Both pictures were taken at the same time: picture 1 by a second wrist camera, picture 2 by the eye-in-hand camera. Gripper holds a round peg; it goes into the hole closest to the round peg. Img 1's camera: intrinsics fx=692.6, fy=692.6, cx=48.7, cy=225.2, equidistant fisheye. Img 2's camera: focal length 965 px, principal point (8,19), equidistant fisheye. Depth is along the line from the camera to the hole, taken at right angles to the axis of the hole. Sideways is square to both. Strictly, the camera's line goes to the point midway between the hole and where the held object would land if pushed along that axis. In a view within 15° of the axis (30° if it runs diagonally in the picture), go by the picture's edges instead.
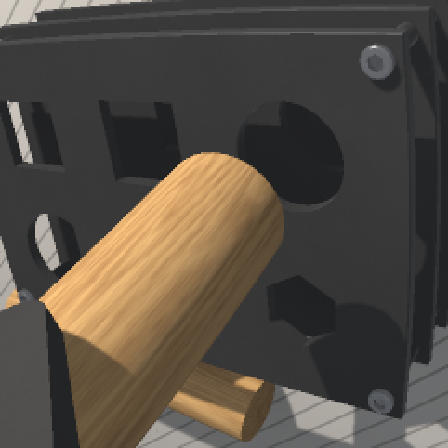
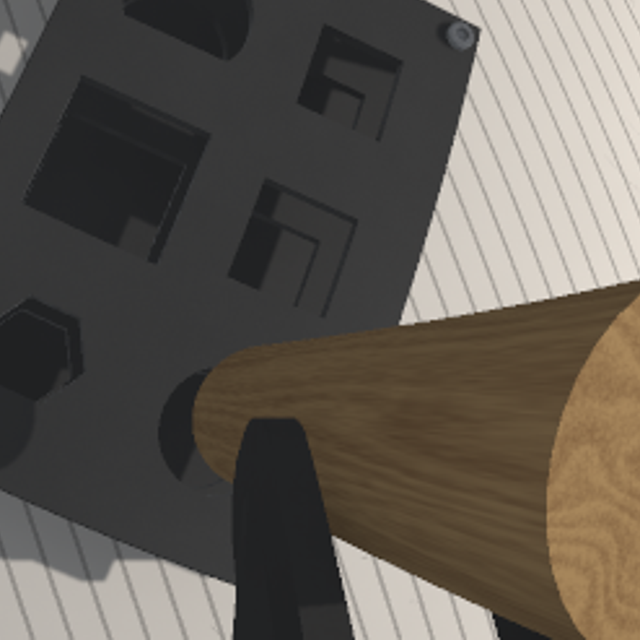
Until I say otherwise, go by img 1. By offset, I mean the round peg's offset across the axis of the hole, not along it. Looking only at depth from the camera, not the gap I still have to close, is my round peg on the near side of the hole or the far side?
It's on the far side.
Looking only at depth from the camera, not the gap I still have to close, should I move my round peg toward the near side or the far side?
Toward the near side.
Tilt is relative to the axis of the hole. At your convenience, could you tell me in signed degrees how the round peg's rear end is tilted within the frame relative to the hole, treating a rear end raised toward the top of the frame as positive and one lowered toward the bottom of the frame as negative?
-5.5°
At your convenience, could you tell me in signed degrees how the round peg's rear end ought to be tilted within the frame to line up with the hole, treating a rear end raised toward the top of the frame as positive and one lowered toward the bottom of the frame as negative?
+5.5°
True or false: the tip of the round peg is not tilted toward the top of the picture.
False
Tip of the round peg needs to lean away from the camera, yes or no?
No
